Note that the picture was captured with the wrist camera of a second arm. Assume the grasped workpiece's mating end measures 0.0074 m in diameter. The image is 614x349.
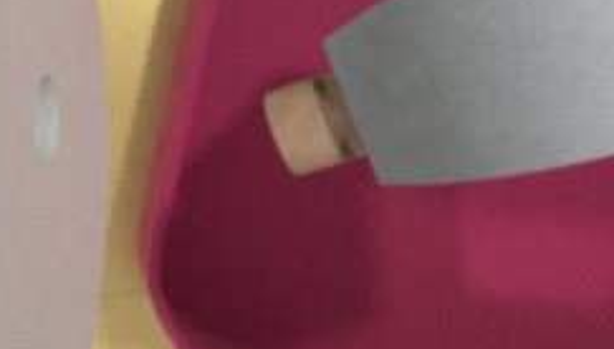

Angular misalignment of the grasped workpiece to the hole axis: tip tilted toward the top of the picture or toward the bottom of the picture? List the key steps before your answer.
Tip at x=280, y=134
20 mm back along its center line: x=530, y=54
If it were straight, that would be at x=547, y=142
The difference has a component of 87.5 px toward the top of the picture
At about 12.69 px/mm, that's 87.5 / 12.69 = 6.9 mm
Its back end leans asin(6.9 / 20) = 20° that way, so its tip points toward the bottom of the picture
So: down

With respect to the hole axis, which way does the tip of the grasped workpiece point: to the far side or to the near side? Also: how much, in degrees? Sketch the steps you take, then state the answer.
If it were straight, the grasped workpiece would be seen about 86° from end-on
It's seen about 81° from end-on
Its back end leans 86 - 81 = 5° to the near side, so its tip points to the far side
So: far side, 5°

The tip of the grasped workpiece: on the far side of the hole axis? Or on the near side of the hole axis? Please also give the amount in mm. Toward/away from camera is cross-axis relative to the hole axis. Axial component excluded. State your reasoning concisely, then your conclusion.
Tip at x=280, y=134, hole at x=47, y=121
Gap along the axis ≈ 19.7 mm
Pushed straight in, it lands at x=55, y=127
Its miss has a component of 8.6 px to the far side
Scale that way ≈ 2.69 px/mm
Offset = 8.6 / 2.69 = 3.2 mm
So: far side, 3.2 mm
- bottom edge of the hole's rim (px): x=46, y=168
